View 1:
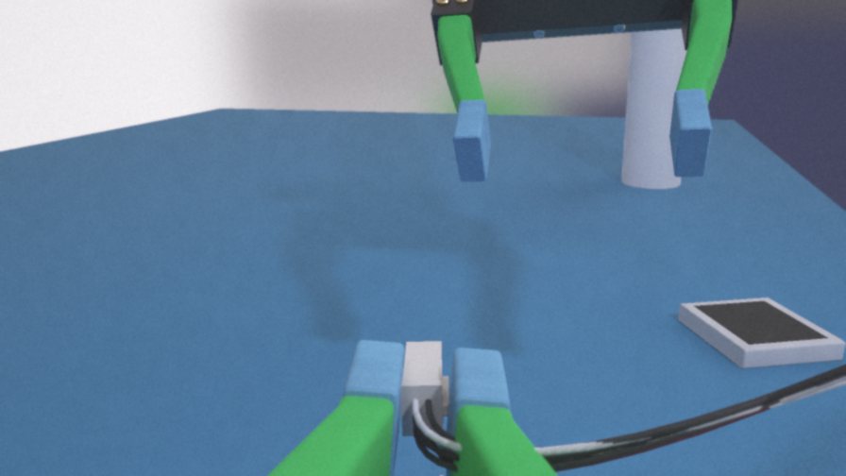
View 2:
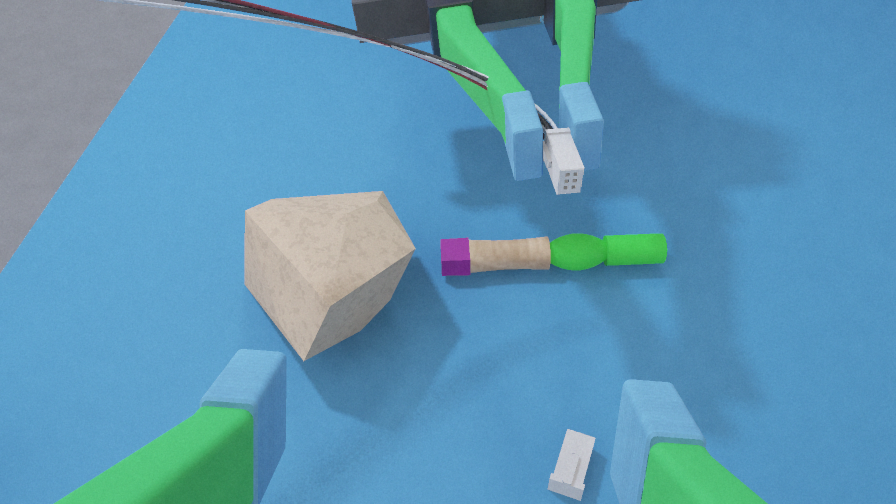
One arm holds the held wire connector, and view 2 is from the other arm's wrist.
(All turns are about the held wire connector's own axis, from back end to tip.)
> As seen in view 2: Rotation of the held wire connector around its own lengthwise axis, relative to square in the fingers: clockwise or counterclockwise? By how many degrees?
6 degrees clockwise
